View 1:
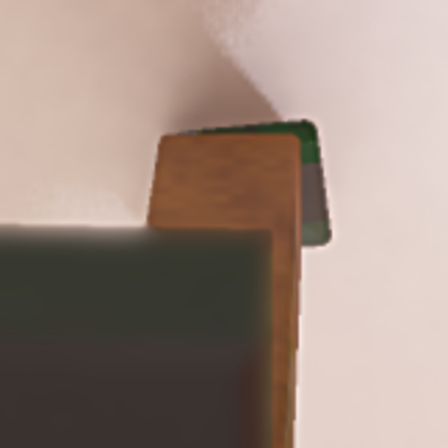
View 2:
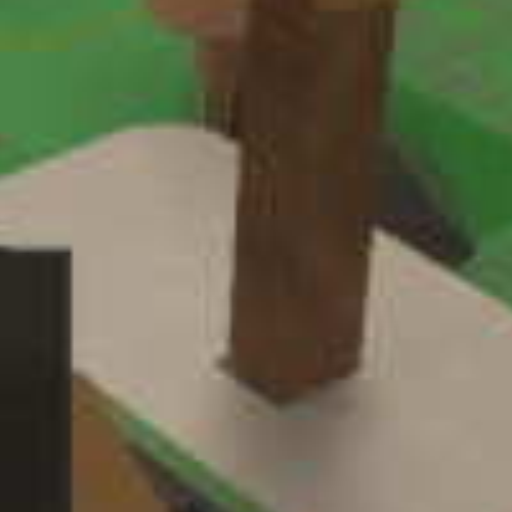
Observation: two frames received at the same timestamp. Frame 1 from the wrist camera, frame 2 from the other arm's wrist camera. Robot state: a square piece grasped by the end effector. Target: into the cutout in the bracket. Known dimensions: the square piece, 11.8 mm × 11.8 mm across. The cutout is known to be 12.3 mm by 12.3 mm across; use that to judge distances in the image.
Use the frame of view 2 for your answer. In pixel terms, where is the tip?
(293, 359)
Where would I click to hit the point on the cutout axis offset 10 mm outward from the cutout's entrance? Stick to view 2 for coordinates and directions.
(289, 297)
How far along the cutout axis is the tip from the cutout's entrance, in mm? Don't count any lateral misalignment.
0 mm
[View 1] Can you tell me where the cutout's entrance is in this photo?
(253, 189)
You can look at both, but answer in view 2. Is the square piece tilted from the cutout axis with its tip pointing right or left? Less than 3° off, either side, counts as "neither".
neither
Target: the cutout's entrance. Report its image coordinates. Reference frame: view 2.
(283, 367)
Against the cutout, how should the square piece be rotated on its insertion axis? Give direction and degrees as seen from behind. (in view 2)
Anticlockwise 6°
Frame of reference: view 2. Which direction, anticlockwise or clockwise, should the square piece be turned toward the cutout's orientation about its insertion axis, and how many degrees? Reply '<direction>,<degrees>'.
anticlockwise,6
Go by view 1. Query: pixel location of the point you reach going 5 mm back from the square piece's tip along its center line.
(228, 226)
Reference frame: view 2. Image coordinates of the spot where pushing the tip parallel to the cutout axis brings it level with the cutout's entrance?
(293, 360)
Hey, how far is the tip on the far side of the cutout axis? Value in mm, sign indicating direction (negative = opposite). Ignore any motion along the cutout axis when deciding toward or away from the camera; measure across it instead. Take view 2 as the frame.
2
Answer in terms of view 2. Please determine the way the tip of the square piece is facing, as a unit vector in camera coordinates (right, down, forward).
[-0.03, 0.79, 0.61]
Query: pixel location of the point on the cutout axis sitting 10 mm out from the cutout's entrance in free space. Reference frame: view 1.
(248, 249)
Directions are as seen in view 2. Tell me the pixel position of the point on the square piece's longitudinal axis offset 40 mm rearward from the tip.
(317, 59)
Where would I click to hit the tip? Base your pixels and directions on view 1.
(231, 196)
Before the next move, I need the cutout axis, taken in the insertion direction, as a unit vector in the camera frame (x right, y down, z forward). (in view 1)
[-0.01, -0.58, 0.82]
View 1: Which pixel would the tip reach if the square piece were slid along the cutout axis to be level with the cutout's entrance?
(231, 195)
